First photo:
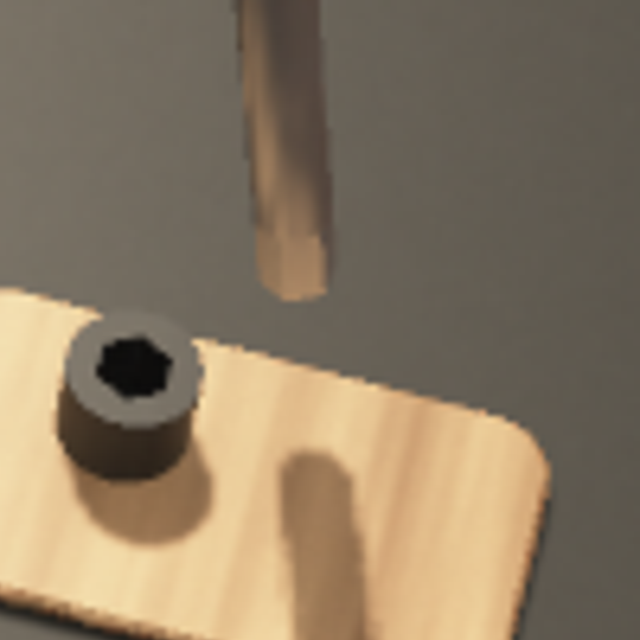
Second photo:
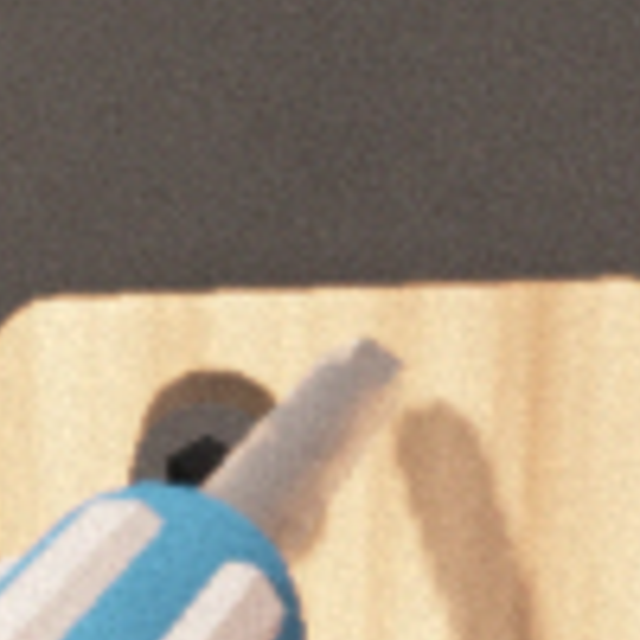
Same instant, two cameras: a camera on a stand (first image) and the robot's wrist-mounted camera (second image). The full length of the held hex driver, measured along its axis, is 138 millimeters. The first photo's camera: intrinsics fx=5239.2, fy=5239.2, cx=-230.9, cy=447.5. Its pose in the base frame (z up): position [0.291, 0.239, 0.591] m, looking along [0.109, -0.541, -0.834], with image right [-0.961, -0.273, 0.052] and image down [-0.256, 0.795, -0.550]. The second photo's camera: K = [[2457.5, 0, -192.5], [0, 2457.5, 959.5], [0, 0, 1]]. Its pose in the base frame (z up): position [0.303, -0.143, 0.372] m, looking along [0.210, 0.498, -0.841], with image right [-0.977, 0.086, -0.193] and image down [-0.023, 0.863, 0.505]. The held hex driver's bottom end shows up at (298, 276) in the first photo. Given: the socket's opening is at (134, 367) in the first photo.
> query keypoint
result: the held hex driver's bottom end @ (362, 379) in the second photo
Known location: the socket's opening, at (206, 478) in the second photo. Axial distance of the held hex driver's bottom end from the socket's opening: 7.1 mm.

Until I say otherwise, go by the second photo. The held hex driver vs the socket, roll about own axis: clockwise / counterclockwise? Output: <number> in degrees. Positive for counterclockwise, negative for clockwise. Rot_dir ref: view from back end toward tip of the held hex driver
-5
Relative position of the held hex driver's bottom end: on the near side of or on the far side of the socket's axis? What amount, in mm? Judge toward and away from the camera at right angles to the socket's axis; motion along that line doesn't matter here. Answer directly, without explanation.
near side, 12.2 mm
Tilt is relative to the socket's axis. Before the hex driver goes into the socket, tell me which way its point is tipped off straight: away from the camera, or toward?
Away
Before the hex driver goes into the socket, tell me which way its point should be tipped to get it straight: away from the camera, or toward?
Toward
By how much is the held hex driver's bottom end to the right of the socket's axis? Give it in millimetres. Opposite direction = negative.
12.7
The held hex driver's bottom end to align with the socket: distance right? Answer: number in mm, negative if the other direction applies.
-12.7
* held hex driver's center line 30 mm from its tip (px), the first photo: (282, 73)
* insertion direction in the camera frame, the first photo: [-0.05, 0.55, 0.83]
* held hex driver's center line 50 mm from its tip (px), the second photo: (212, 563)
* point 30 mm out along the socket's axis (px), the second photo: (186, 604)
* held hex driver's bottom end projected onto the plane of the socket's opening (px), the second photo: (363, 354)
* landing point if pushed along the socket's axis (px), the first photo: (288, 316)
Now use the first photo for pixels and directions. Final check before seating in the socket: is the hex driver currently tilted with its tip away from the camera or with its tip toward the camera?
It is tilted with its tip 4° toward the camera.
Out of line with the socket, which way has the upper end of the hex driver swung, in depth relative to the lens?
Away from the lens
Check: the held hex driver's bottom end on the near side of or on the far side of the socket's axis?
far side
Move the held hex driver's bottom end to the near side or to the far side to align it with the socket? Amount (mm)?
near side, 10.3 mm
